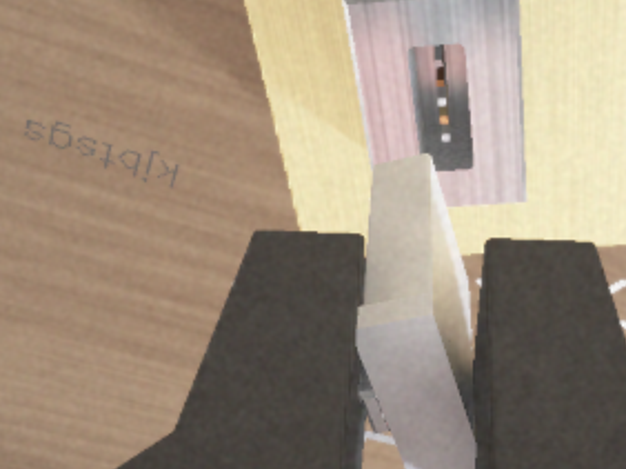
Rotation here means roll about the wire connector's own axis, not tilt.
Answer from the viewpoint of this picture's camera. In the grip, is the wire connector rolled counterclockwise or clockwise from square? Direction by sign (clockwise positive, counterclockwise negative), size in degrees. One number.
-16
